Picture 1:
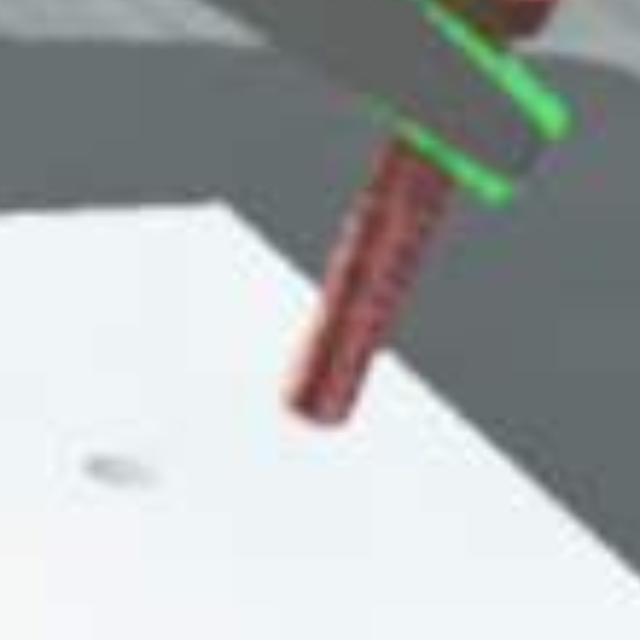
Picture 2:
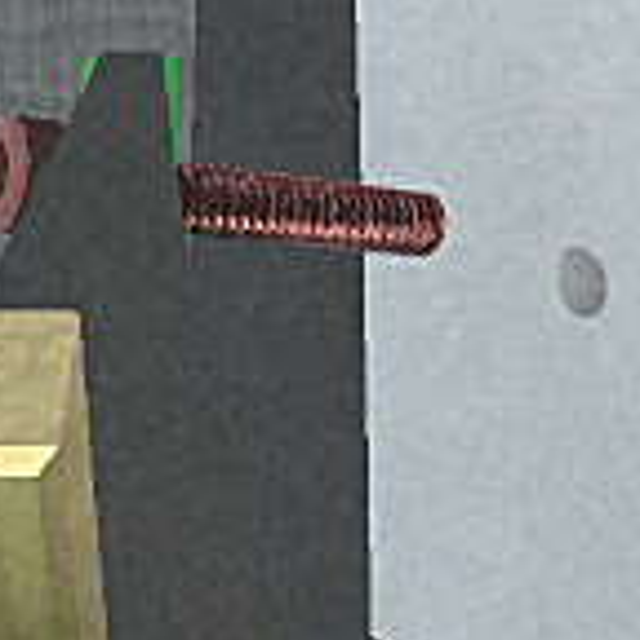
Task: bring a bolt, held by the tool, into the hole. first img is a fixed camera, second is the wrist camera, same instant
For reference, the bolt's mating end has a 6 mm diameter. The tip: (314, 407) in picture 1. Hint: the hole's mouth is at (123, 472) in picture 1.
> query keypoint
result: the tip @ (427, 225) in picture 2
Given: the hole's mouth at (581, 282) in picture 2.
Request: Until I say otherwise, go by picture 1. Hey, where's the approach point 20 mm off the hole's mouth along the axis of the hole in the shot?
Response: (173, 228)
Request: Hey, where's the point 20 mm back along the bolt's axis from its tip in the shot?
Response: (405, 192)
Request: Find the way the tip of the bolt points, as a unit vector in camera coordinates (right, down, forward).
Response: [-0.20, 0.67, 0.71]
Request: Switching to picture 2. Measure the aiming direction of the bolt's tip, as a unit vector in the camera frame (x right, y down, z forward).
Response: [0.85, 0.19, 0.50]
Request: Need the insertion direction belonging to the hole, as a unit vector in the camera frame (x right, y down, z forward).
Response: [0.85, -0.05, 0.52]
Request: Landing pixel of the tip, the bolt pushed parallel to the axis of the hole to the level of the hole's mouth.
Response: (485, 214)
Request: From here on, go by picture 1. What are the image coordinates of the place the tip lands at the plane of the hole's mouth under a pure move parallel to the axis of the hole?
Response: (296, 486)
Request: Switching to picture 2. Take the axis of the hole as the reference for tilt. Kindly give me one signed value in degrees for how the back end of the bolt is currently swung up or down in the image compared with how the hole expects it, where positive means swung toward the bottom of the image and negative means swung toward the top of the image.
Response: -13°
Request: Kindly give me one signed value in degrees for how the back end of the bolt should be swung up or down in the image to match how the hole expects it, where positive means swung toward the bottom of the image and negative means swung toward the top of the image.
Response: +13°
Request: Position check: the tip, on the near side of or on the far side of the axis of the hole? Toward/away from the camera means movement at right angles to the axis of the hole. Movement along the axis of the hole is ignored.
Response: Far side
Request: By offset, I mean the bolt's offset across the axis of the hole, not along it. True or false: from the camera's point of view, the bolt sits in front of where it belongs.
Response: False
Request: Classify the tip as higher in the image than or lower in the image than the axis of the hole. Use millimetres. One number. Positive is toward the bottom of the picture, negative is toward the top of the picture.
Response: -7.7
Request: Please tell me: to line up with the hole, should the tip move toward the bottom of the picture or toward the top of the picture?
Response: Down
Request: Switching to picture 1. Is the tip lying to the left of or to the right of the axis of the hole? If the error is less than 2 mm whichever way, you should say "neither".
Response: Right
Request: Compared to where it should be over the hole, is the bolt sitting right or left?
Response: right
